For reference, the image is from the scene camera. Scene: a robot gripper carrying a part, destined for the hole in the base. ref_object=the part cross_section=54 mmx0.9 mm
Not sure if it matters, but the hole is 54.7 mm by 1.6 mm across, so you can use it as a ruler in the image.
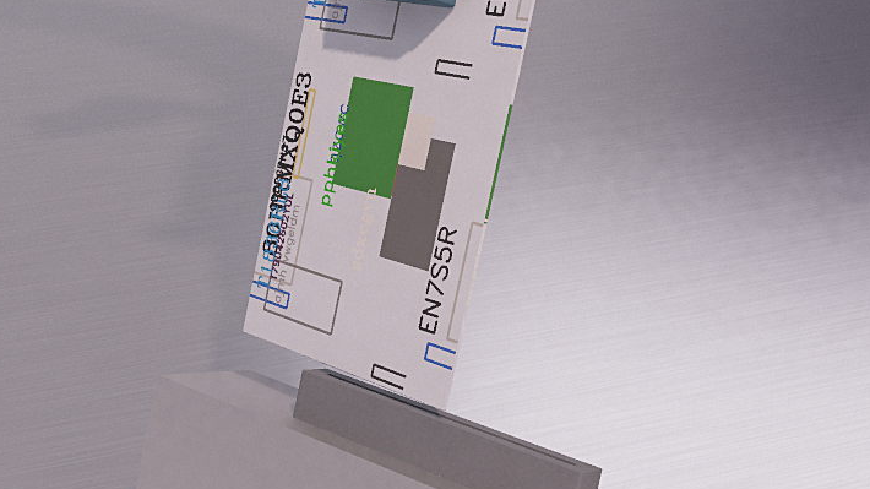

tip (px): [337, 368]
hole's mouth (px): [442, 416]
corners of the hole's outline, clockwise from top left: [326, 374], [332, 374], [574, 463], [569, 464]
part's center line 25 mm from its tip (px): [363, 241]
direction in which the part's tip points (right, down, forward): [-0.20, 0.97, 0.11]
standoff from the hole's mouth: 1.9 mm
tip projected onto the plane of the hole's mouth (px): [335, 378]

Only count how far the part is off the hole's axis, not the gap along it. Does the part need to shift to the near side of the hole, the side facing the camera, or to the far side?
near

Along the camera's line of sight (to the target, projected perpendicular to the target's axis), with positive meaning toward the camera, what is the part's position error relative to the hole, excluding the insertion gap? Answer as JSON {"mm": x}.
{"mm": -12.8}

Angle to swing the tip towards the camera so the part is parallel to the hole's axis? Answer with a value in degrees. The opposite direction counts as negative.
0

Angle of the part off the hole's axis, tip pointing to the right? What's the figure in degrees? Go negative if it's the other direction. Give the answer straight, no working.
0

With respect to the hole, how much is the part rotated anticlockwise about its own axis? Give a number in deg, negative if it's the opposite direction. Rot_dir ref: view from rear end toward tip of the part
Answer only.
-6
